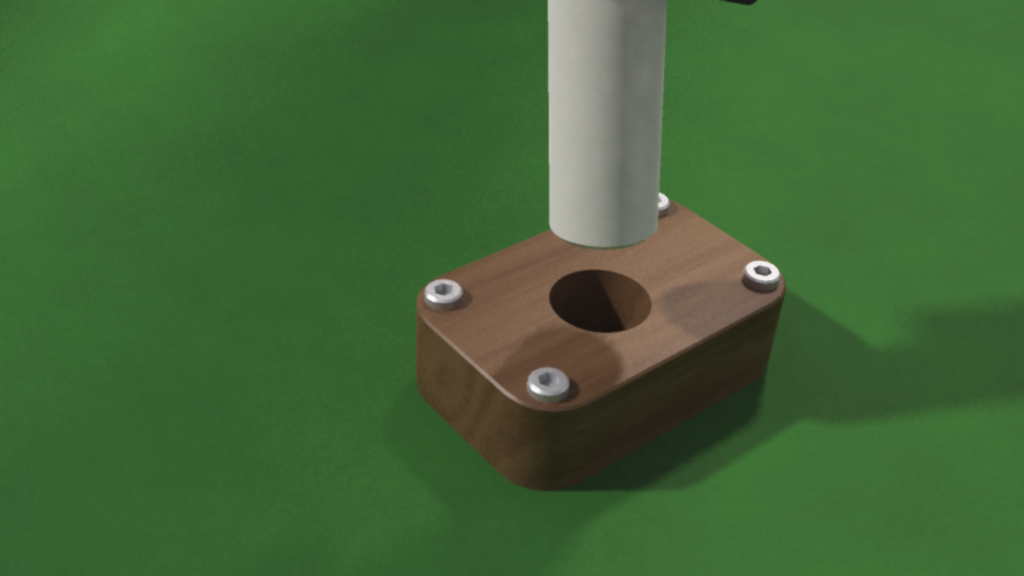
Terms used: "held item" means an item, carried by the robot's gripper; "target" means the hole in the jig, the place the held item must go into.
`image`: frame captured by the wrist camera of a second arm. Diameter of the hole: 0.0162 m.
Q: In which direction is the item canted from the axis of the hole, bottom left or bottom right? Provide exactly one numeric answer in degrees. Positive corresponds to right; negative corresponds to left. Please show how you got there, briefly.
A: Bottom at [603, 229]
30 mm back along its center line: [606, 25]
If it were straight, that would be at [625, 39]
The difference has a component of 20.6 px left
At about 7.57 px/mm, that's 20.6 / 7.57 = 2.7 mm
Its upper end leans asin(2.7 / 30) = 5° that way, so its bottom points right
=> 5

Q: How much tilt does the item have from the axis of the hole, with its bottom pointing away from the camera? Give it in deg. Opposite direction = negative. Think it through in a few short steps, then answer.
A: If it were straight, the item would be seen about 56° from end-on
It's seen about 65° from end-on
Its upper end leans 65 - 56 = 9° away from the camera, so its bottom points toward the camera
=> -9

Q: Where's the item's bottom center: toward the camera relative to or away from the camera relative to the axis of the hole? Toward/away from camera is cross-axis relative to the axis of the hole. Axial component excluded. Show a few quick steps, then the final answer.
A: Bottom at [603, 229], hole at [600, 300]
Gap along the axis ≈ 16.2 mm
Pushed straight in, it lands at [593, 315]
Its miss has a component of 16.0 px toward the camera
Scale that way ≈ 3.94 px/mm
Offset = 16.0 / 3.94 = 4.1 mm
=> Toward

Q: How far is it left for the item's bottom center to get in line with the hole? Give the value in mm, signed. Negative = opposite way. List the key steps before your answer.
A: Bottom at [603, 229], hole at [600, 300]
Gap along the axis ≈ 16.2 mm
Pushed straight in, it lands at [593, 315]
Its miss has a component of 5.0 px left
Scale that way ≈ 6.41 px/mm
Offset = 5.0 / 6.41 = 0.8 mm
=> -0.8
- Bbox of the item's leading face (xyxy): [556, 210, 650, 249]
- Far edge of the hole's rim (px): [603, 270]
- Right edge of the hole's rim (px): [651, 306]
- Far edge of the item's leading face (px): [606, 210]
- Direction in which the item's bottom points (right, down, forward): [0.02, 0.89, 0.46]
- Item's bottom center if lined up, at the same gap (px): [610, 214]
